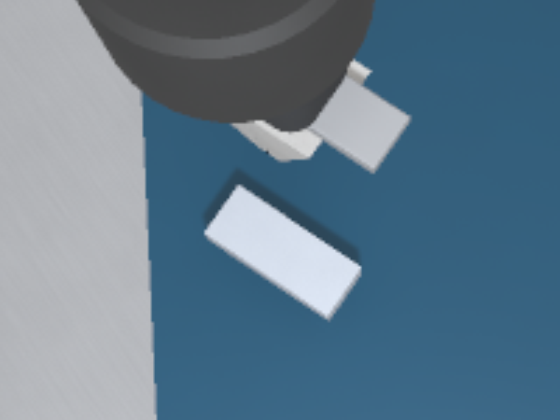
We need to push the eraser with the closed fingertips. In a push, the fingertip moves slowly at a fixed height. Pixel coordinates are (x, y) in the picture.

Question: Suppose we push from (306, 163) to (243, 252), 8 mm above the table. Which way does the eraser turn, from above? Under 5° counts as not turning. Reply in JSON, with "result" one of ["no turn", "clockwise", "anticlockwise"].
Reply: {"result": "anticlockwise"}
